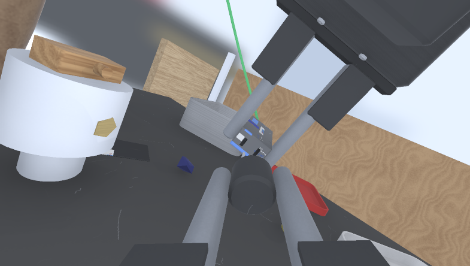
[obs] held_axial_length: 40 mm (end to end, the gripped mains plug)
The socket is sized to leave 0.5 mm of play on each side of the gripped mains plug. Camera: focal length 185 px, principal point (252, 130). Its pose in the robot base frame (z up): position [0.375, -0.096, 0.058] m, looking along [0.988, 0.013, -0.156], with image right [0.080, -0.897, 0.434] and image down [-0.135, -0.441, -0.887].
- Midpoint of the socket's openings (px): (250, 147)
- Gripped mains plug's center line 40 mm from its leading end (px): (252, 197)
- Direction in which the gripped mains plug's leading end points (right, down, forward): [-0.01, -0.32, 0.95]
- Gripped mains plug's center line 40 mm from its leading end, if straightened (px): (241, 189)
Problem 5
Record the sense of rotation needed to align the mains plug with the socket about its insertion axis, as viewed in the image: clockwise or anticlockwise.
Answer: clockwise
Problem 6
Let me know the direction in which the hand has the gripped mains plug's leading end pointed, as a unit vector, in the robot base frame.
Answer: [0.98, 0.16, 0.13]
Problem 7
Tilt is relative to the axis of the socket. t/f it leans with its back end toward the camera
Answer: false
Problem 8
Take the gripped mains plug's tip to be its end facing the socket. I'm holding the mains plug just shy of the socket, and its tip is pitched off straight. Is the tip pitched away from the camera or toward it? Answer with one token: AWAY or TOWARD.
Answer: TOWARD
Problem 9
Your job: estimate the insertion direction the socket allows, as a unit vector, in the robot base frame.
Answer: [1.00, 0.00, 0.09]
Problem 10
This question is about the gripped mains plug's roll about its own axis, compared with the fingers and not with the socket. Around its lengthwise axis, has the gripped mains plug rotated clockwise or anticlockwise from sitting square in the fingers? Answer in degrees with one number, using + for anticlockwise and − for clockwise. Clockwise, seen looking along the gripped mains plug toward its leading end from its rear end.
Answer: -18.5
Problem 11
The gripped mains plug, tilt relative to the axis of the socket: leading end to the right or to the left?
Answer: Left
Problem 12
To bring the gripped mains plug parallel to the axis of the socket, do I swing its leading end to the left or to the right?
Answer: Right
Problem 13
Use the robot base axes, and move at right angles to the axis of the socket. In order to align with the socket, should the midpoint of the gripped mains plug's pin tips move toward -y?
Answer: No
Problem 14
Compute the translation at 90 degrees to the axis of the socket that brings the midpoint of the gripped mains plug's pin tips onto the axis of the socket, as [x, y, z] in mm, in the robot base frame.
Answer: [-0.1, 4.1, 1.2]
